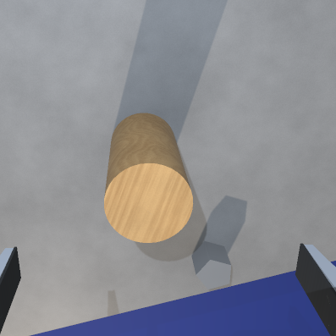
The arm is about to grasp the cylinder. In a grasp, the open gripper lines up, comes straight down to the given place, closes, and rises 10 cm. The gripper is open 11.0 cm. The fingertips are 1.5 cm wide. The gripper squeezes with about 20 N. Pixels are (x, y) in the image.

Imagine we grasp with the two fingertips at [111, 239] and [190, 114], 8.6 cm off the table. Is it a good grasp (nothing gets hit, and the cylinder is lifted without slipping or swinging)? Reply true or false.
true
